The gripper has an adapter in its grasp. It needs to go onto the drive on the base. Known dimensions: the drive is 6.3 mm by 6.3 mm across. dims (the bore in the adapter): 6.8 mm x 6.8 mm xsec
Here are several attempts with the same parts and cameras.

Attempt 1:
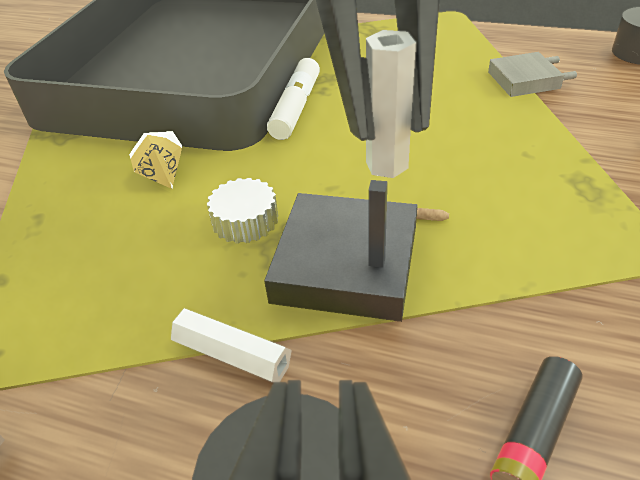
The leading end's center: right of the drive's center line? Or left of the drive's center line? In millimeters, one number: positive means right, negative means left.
3.1

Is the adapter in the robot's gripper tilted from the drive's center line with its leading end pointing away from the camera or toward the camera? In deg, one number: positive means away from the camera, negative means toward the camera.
0

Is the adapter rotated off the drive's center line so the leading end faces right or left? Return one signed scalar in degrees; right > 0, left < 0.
0

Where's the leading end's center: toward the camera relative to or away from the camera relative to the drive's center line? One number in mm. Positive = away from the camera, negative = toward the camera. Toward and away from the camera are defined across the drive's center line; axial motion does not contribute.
-0.5

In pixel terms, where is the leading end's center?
(387, 166)

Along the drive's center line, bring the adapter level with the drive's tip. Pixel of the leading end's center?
(386, 186)

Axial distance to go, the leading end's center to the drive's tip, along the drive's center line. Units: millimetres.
9.5 mm

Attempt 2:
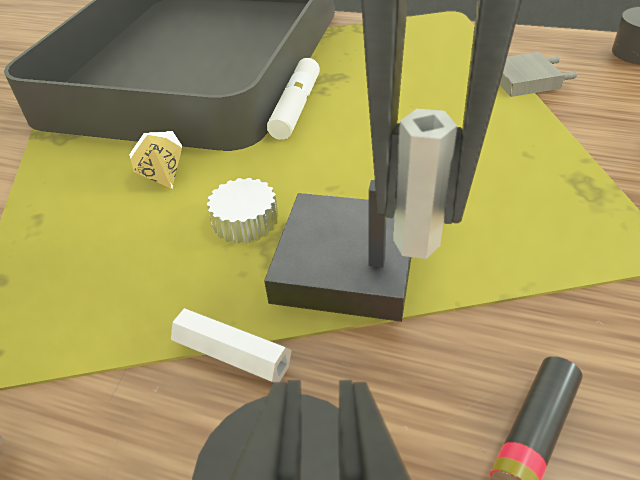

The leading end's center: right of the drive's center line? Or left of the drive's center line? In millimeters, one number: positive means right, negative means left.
14.2

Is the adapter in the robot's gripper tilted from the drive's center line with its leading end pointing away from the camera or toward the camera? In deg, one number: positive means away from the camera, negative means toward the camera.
1

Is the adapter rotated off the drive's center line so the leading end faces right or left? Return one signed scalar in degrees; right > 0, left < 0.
-1

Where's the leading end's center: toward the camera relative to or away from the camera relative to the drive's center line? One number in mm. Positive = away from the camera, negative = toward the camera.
-30.2

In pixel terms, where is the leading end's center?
(416, 243)

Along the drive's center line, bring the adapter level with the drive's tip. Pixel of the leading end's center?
(416, 244)

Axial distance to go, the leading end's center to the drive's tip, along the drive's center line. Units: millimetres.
0.4 mm

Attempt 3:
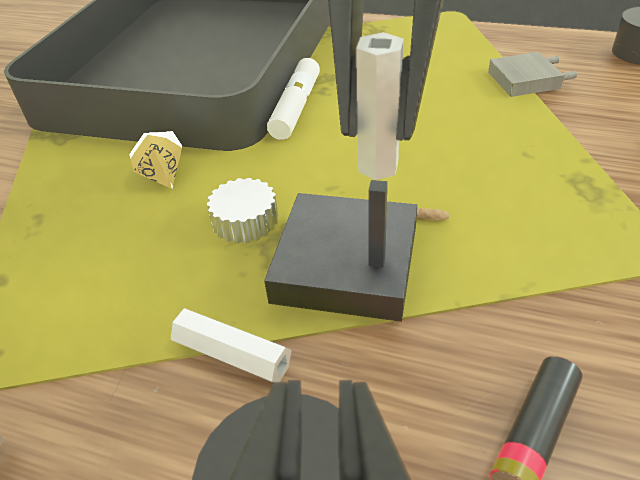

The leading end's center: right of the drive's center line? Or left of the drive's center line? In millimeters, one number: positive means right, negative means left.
0.0

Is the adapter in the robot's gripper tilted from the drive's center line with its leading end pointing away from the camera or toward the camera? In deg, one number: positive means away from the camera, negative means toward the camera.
0

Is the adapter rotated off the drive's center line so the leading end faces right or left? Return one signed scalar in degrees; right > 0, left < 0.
0

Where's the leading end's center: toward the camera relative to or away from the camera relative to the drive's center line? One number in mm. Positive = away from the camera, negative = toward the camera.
0.0

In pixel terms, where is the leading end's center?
(378, 167)

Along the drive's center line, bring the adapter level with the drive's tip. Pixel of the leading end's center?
(378, 185)

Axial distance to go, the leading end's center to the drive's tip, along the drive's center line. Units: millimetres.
8.3 mm

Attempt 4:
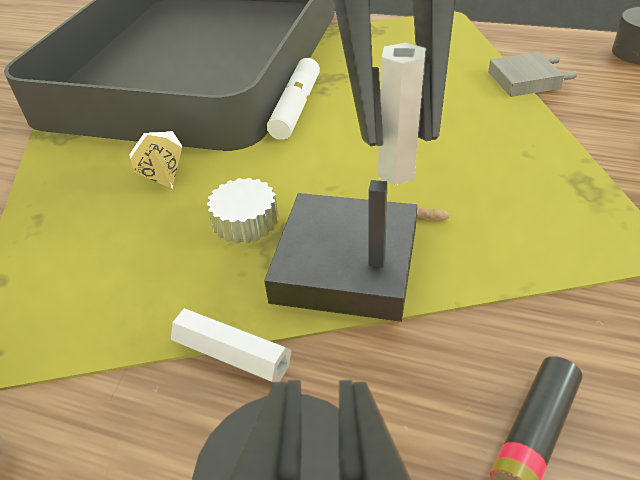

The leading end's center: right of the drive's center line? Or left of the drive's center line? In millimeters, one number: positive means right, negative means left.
6.7

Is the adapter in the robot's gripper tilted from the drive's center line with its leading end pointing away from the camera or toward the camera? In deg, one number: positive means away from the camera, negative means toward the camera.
-2

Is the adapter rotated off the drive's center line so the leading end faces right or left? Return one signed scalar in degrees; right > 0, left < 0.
-1

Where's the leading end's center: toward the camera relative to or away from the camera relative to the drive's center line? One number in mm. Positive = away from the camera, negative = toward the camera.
5.1

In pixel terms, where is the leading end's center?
(396, 173)

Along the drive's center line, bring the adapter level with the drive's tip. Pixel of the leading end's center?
(396, 177)

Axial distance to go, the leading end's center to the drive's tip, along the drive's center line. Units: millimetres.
2.1 mm

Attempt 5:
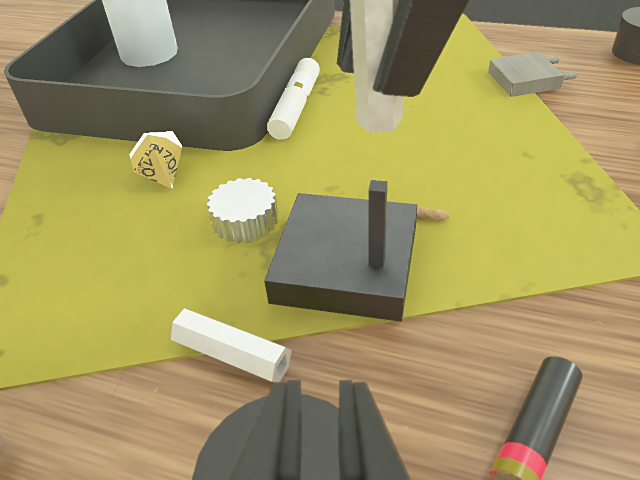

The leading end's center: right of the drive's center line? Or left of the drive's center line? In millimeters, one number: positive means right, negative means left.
0.2

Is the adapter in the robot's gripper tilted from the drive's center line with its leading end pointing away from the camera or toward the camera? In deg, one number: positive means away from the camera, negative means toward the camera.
-1

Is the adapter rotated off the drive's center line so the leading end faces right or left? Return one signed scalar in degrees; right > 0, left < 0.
2

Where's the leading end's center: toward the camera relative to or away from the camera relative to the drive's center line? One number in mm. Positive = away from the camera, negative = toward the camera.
-1.4

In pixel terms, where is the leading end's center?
(379, 121)

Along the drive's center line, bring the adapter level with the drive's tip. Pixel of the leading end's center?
(378, 188)

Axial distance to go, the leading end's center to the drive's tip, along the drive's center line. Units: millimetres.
28.3 mm

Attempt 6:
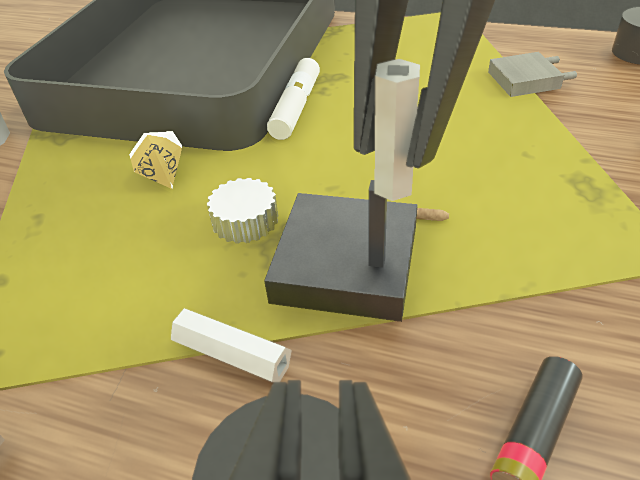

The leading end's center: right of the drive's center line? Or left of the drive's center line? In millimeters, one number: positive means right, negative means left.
5.7

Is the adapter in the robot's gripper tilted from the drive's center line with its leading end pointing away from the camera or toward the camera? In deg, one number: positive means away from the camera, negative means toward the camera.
0

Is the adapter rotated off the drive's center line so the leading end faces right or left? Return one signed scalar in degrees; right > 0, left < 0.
0

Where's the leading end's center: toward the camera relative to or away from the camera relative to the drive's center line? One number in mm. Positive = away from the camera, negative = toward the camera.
-1.5

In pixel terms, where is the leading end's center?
(393, 188)

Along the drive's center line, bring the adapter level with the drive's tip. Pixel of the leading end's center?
(393, 188)

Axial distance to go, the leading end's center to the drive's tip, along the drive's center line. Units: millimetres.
0.1 mm

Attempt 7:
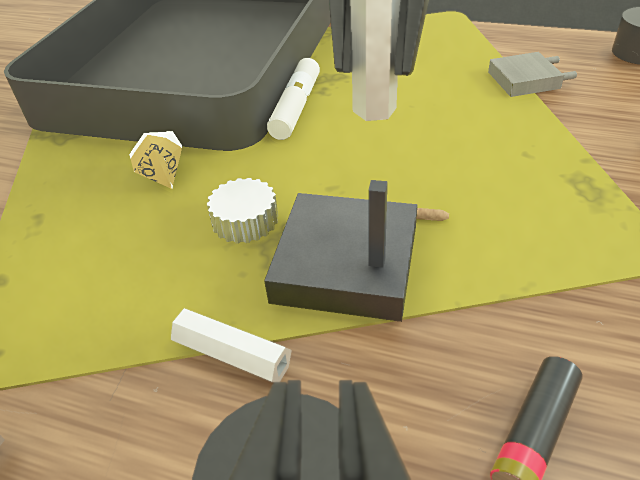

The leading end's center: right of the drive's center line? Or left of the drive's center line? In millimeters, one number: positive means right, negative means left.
-1.6

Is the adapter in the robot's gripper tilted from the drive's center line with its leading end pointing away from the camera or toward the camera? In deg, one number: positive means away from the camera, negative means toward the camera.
0

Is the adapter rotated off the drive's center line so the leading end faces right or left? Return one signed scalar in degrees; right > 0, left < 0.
0

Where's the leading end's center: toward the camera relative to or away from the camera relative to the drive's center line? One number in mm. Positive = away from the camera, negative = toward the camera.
9.5

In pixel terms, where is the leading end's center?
(374, 110)

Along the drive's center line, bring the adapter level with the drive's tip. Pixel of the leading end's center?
(374, 170)

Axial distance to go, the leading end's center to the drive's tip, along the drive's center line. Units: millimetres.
26.1 mm

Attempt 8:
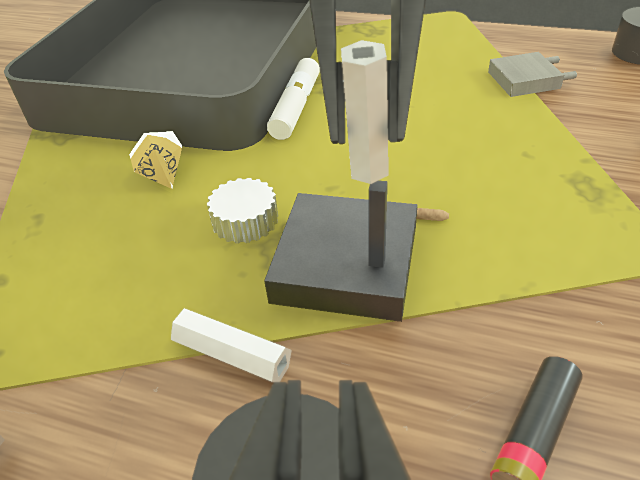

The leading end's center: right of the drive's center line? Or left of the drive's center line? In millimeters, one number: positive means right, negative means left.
-3.3

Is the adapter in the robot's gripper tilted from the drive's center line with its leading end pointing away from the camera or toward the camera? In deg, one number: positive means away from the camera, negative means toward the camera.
3

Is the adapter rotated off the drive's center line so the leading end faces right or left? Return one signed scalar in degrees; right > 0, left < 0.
2

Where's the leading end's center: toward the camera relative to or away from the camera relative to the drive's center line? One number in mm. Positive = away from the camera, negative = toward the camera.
0.7

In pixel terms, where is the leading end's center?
(369, 170)

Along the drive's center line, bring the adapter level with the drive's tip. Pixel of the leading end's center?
(369, 184)

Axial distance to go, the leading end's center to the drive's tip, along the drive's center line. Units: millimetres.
6.4 mm
